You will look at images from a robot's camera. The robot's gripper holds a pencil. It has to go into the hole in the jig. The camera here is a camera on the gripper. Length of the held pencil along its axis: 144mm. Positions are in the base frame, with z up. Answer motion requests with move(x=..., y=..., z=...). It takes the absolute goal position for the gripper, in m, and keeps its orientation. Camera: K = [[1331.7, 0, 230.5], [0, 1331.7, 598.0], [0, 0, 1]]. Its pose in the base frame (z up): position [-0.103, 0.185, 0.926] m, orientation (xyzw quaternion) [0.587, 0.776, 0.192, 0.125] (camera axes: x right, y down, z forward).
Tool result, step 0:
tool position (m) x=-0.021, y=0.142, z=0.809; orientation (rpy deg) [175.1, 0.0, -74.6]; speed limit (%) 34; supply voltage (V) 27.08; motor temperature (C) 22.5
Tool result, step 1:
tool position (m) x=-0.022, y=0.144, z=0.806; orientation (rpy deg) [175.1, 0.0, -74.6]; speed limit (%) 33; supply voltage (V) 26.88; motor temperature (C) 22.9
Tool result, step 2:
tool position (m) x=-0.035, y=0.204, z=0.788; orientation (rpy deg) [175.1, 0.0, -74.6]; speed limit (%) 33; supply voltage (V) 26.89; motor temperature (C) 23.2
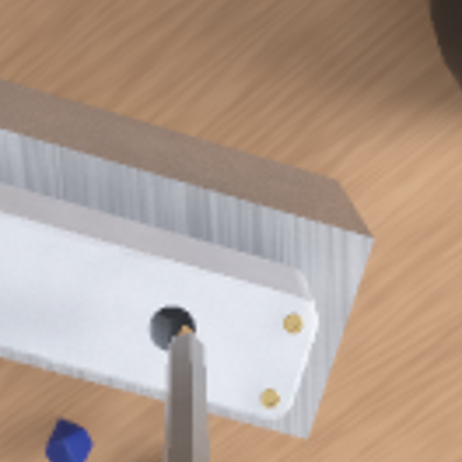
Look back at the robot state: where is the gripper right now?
x=-0.035, y=0.204, z=0.788
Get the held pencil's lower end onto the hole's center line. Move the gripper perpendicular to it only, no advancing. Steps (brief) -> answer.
Now at x=-0.035, y=0.204, z=0.788
Move by x=0.004, y=-0.002, z=0.000
x: -0.035 + 0.004 = -0.031
y: 0.204 - 0.002 = 0.202
z: 0.788 + 0.000 = 0.788
Final answer: move(x=-0.031, y=0.202, z=0.788)
